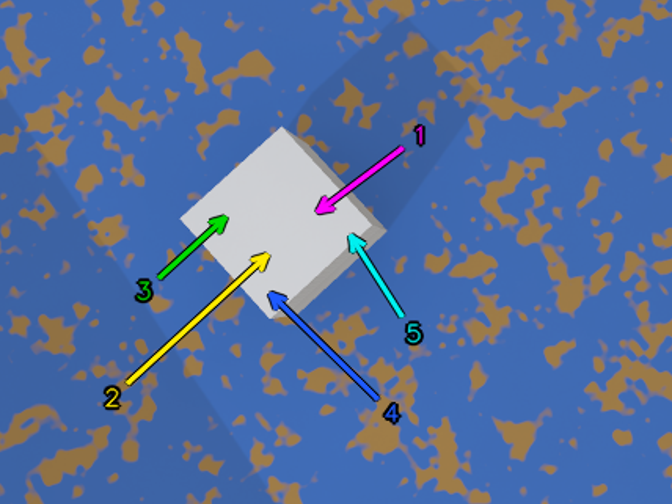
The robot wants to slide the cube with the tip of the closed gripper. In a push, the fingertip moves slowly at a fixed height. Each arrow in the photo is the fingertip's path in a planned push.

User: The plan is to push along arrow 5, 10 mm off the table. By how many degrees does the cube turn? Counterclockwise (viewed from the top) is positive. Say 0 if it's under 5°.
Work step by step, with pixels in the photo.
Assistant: The push goes from (401, 315) to (351, 236).
In the photo, it goes mostly up.
The center of mass is at (290, 225). Projected to the push's height, it's at (295, 226).
The push's line passes right of the center of mass.
Pushing up, right of the center of mass, turns it counterclockwise.
Answer: 14
